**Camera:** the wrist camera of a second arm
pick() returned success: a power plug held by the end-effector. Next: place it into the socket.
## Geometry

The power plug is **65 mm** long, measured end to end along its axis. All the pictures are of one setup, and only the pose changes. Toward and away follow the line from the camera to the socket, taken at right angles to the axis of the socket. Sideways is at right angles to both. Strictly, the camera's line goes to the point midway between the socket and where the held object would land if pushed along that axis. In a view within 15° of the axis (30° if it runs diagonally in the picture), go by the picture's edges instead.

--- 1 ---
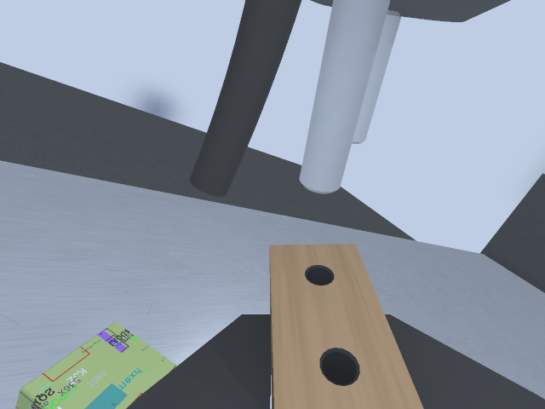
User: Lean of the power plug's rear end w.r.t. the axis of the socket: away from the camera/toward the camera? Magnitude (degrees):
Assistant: 2° away
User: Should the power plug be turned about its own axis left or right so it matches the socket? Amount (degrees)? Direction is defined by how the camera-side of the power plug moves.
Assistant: 24° right
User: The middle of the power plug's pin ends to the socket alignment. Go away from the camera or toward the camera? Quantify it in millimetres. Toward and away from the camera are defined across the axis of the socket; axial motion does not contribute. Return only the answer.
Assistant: 1.3 mm toward
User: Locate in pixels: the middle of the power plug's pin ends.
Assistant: (337, 158)
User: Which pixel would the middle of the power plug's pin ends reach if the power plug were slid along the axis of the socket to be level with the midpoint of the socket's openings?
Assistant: (320, 306)

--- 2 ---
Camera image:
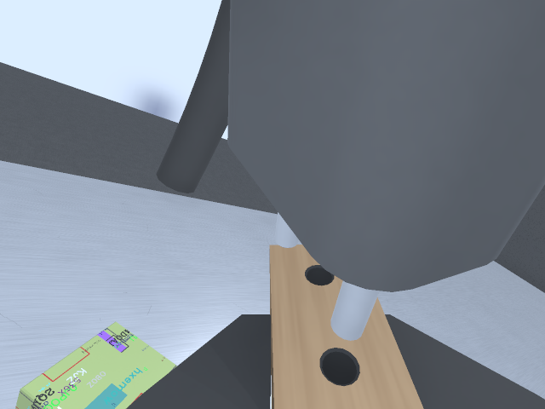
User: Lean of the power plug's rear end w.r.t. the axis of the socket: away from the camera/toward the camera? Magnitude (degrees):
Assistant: 0°
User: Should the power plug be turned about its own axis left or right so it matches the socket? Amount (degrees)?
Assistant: 22° left
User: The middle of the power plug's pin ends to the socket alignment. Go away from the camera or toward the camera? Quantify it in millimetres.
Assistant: 1.1 mm away
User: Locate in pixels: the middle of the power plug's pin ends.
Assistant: (311, 278)
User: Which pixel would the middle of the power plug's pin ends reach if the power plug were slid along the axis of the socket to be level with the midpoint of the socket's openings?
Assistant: (308, 314)

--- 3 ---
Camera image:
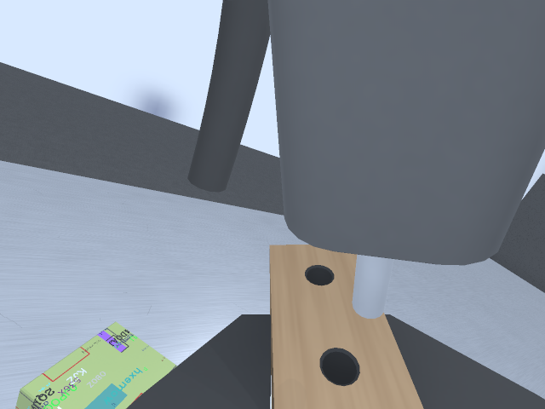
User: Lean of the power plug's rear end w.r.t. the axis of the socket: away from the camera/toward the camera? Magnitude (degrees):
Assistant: 5° toward
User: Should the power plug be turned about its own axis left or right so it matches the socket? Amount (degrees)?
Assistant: 17° right
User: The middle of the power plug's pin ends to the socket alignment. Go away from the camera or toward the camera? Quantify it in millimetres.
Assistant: 4.9 mm toward
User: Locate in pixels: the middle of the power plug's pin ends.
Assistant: (369, 260)
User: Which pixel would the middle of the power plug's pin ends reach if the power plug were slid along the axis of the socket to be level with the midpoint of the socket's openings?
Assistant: (360, 300)

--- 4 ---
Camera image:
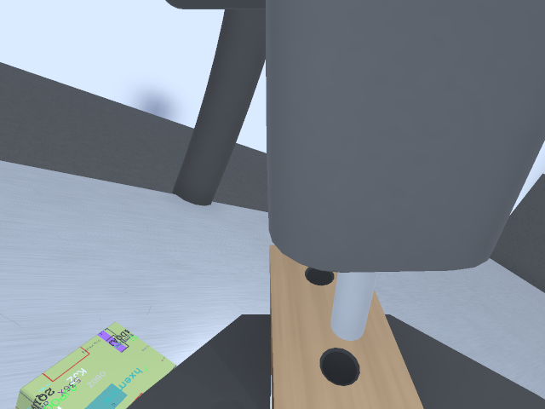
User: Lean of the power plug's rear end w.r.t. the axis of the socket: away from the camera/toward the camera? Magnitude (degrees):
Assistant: 0°
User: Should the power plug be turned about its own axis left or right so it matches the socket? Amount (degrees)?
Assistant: 0°
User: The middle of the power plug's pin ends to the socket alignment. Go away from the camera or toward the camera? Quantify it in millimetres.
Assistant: 0.0 mm
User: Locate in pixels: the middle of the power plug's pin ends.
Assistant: (332, 277)
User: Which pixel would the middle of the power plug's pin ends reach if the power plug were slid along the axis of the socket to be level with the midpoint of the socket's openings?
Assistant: (327, 313)

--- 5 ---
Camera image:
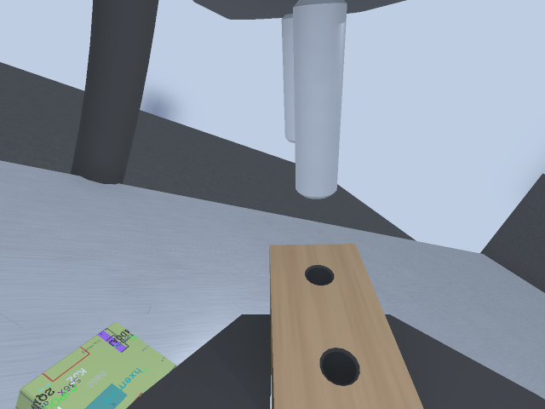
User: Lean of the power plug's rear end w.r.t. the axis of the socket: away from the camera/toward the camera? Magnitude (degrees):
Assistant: 2° away
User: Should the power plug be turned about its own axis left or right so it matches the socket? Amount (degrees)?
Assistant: 0°
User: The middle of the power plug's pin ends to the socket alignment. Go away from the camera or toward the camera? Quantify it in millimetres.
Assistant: 1.2 mm toward
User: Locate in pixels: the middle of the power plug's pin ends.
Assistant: (305, 160)
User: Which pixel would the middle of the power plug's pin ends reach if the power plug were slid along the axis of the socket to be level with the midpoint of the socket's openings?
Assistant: (297, 303)

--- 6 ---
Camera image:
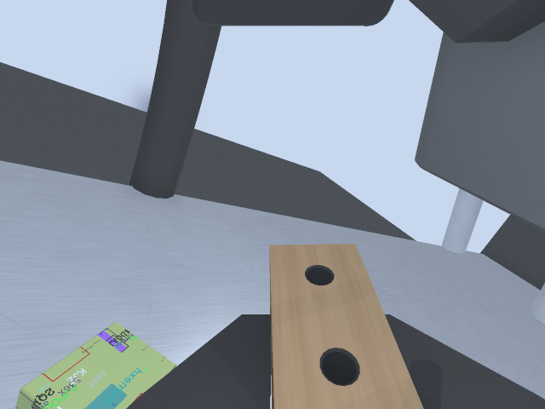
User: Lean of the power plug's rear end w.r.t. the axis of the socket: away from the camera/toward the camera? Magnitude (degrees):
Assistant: 3° away
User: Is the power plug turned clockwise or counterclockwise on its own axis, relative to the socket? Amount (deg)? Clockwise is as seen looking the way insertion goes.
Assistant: 14° counterclockwise
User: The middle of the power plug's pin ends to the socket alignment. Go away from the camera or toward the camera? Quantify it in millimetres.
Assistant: 20.0 mm toward
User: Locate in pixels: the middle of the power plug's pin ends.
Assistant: (493, 279)
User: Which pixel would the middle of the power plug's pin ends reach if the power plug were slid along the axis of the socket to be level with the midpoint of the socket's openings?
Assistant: (485, 294)

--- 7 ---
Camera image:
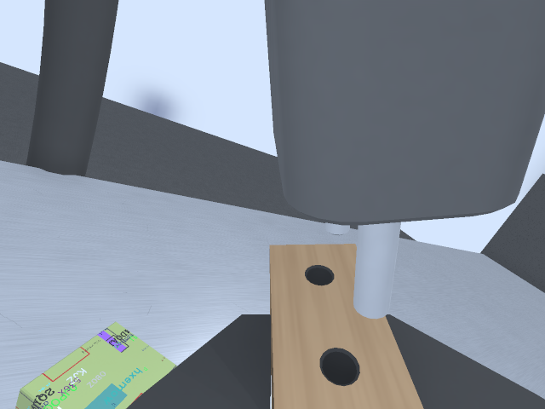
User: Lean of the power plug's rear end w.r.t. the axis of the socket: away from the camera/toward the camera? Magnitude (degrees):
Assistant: 2° away
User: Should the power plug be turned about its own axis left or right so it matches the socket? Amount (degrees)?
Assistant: 1° left
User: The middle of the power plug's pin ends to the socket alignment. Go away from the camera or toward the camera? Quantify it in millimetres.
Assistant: 0.9 mm toward
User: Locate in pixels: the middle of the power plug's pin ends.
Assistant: (351, 262)
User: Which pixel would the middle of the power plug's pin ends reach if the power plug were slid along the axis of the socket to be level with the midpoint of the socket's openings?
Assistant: (342, 312)

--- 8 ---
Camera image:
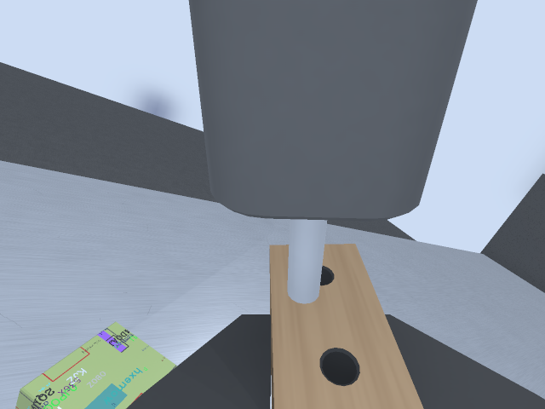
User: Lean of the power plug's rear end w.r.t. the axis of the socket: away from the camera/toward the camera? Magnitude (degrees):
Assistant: 0°
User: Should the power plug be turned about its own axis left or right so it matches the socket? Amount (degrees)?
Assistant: 4° right
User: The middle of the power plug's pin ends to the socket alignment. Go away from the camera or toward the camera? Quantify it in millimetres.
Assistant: 2.4 mm toward
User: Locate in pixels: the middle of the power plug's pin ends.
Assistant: (300, 250)
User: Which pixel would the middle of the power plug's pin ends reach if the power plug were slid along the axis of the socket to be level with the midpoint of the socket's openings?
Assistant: (297, 298)
